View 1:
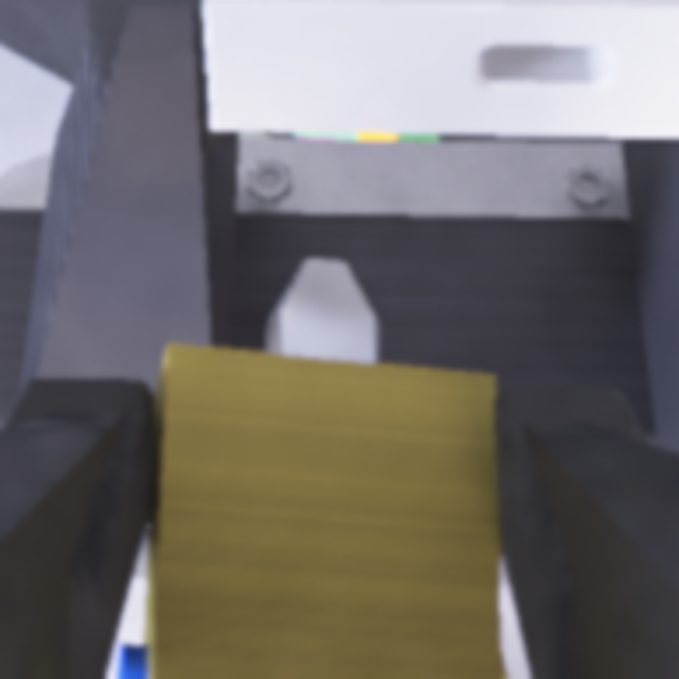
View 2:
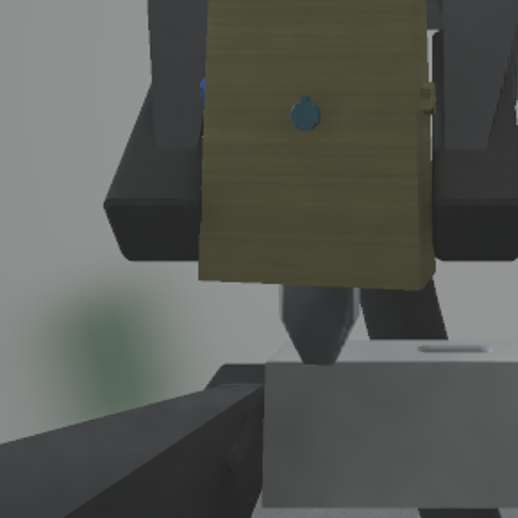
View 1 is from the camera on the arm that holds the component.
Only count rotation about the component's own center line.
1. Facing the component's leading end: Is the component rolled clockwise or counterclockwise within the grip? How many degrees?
Counterclockwise, 11 degrees
